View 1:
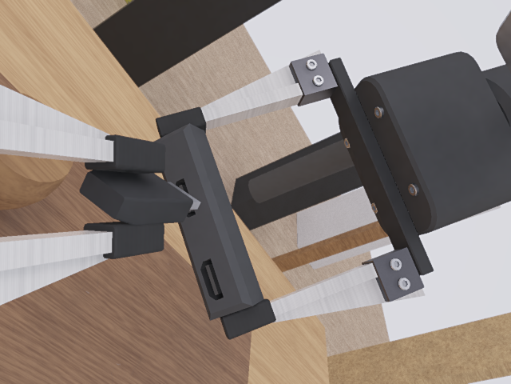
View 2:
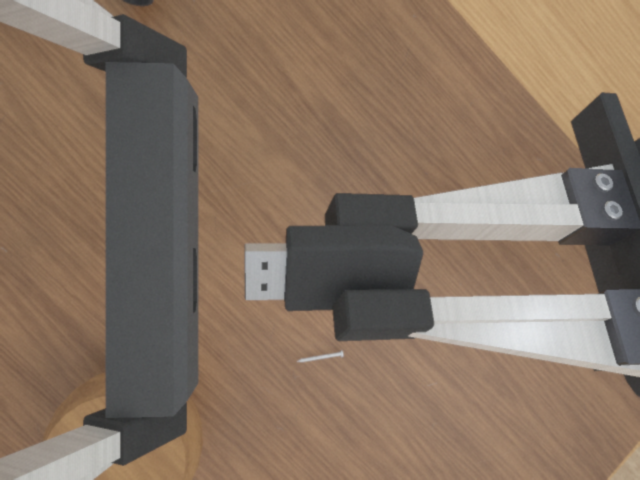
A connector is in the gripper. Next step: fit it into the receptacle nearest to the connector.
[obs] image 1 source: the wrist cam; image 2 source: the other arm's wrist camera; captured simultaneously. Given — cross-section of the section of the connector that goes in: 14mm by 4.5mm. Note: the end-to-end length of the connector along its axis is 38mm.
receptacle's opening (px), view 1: (183, 198)
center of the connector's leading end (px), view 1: (183, 197)
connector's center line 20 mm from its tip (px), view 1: (146, 196)
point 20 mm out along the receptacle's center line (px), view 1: (154, 195)
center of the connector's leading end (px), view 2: (244, 270)
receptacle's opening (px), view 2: (195, 280)
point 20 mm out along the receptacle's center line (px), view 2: (282, 279)
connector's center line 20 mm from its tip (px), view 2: (334, 268)
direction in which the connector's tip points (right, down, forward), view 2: [-0.99, 0.01, -0.15]
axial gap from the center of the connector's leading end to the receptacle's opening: 12 mm
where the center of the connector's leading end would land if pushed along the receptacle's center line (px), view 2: (190, 270)
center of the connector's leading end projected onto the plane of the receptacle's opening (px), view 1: (198, 199)
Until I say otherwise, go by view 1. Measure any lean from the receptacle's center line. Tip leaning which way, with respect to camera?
Toward the camera.
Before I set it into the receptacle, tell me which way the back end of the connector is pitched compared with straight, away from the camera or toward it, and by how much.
Away from the camera by 4.1°
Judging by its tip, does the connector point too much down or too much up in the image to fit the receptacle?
up
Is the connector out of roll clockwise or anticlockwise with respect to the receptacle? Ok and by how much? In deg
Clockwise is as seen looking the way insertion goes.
37.7° anticlockwise
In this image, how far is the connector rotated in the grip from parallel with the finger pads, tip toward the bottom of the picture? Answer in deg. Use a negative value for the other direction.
+0.8
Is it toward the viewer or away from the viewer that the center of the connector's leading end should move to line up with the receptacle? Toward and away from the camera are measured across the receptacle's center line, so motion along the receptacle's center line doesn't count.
away
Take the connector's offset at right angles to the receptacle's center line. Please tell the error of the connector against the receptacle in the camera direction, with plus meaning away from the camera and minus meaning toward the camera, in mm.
-6 mm
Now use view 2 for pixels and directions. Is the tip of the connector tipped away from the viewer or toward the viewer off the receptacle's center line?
toward
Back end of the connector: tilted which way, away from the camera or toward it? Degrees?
Away from the camera, 4.7°
